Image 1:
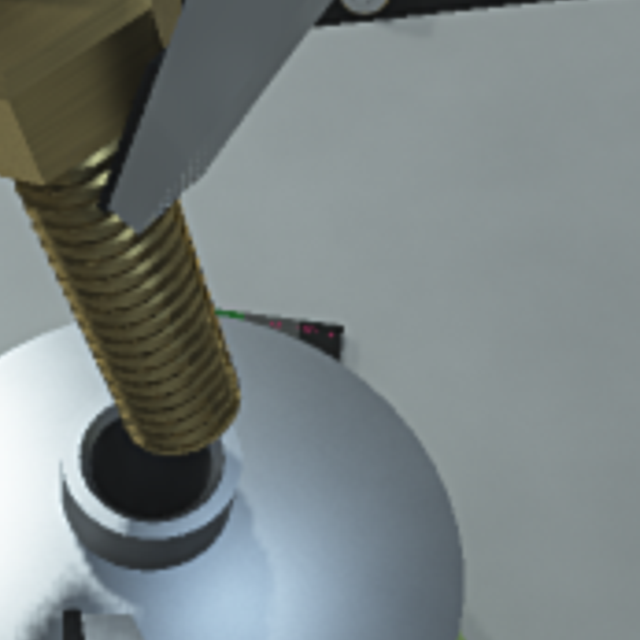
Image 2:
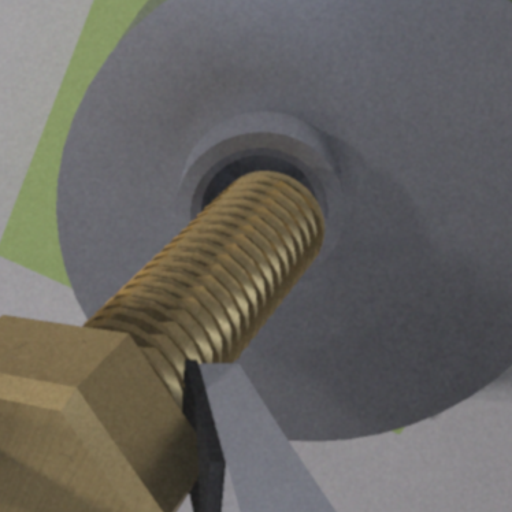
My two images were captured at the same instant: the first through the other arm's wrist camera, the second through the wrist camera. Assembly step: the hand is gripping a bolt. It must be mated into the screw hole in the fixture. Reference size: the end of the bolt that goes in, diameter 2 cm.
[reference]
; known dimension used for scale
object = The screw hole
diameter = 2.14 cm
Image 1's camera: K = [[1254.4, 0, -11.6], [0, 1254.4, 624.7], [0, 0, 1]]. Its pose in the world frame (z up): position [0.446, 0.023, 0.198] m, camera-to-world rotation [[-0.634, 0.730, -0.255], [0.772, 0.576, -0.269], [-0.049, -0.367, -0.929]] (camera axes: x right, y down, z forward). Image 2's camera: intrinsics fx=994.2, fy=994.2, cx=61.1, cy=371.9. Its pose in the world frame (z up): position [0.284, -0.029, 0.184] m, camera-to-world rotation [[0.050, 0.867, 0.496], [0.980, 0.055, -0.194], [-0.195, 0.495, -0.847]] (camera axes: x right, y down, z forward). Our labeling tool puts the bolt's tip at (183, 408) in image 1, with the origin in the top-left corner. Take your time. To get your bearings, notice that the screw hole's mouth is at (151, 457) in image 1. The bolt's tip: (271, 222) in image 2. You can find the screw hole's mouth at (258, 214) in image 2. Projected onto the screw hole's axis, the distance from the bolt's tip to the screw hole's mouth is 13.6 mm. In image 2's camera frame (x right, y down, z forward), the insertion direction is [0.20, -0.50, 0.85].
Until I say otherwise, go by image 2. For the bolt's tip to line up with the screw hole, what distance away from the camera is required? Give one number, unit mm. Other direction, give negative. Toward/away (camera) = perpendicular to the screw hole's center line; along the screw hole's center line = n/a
3.7
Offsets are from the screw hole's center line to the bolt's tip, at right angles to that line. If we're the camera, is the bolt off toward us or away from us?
toward us
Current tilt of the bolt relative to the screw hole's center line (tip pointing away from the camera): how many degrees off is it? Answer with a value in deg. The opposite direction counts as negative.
-5.1
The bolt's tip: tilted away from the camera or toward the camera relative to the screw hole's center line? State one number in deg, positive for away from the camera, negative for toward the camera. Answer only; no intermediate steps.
-5.1
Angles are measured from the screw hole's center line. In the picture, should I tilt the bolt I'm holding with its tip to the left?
Yes
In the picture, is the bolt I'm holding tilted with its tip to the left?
No
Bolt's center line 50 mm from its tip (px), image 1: (90, 172)
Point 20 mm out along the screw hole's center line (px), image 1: (160, 395)
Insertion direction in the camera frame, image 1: [0.05, 0.37, 0.93]
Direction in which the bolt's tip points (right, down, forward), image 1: [0.37, 0.48, 0.79]
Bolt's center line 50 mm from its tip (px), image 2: (135, 371)
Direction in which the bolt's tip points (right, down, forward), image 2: [0.52, -0.51, 0.68]
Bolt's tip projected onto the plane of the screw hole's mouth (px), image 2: (272, 195)
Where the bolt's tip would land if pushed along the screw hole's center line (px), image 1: (175, 450)
